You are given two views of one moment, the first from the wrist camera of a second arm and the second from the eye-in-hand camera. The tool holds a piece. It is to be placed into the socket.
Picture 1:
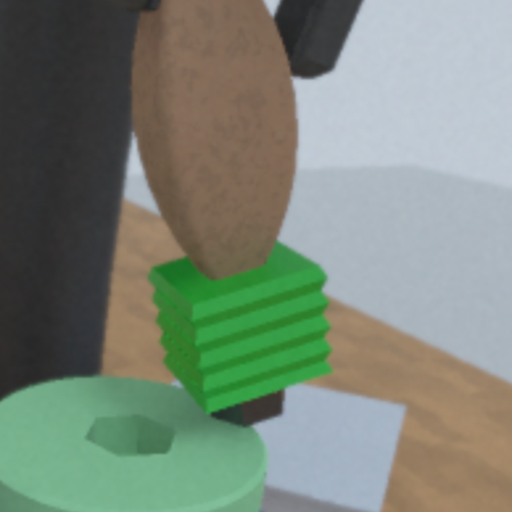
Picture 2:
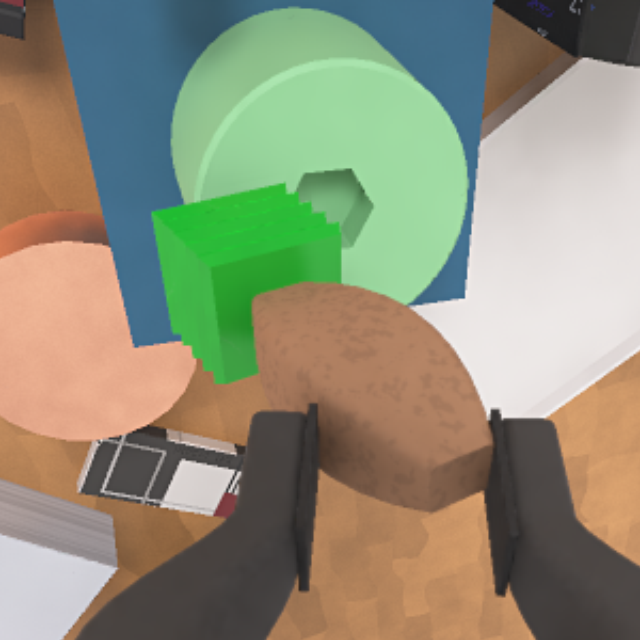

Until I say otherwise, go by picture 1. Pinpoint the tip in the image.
[248, 406]

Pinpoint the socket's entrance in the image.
[131, 434]

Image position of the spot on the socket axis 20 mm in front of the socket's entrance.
[140, 328]

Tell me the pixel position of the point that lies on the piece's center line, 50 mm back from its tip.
[213, 130]

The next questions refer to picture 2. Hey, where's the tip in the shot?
[207, 240]

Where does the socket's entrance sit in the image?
[328, 212]

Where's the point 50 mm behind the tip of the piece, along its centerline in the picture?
[358, 382]

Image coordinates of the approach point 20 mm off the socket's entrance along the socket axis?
[359, 263]

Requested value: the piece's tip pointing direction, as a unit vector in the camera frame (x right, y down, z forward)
[-0.54, -0.59, 0.60]

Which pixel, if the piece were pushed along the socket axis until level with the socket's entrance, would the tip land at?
[204, 231]

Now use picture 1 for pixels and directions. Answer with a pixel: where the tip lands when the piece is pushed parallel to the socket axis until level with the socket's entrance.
[245, 422]
